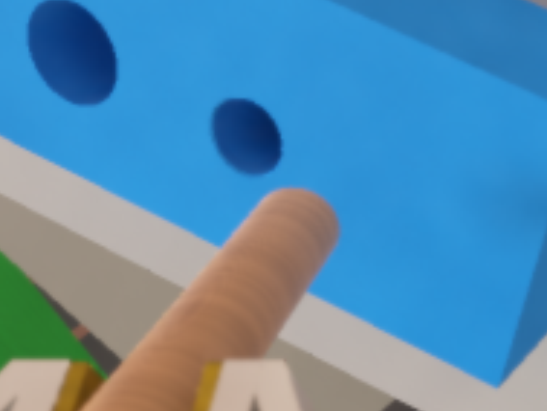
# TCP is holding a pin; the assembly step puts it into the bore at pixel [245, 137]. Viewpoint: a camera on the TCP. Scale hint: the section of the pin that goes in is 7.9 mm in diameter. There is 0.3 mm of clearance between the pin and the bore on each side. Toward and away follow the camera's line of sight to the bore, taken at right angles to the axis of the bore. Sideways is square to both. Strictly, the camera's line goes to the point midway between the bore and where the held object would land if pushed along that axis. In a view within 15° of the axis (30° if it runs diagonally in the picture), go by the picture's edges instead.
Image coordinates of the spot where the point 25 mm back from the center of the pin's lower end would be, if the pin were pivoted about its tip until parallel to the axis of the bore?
(93, 352)
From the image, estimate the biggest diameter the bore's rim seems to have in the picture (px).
84 px
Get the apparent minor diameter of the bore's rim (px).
61 px
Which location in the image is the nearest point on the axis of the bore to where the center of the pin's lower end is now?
(186, 167)
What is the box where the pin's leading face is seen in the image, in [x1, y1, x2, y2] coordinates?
[266, 191, 334, 252]
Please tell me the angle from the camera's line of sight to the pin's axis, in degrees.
30.9°
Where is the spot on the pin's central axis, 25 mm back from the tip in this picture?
(193, 365)
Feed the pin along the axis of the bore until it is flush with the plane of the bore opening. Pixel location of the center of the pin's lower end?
(353, 189)
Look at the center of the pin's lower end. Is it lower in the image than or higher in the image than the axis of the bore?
lower
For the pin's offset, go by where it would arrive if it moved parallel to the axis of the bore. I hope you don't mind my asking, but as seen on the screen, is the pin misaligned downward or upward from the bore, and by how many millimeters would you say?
Downward, 10 mm
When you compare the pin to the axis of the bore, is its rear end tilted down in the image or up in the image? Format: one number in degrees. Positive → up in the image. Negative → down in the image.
-9.8
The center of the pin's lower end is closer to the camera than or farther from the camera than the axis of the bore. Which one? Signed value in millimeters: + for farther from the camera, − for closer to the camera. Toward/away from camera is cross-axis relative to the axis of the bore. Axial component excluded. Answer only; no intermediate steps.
-9
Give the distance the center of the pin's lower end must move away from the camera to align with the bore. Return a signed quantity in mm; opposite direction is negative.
9
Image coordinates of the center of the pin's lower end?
(300, 222)
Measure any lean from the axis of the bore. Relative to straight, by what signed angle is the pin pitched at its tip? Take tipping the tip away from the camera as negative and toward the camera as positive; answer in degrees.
-15.8°
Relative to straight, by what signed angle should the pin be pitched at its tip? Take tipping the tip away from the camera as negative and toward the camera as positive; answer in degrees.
+15.8°
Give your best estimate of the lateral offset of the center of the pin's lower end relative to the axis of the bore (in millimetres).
13 mm
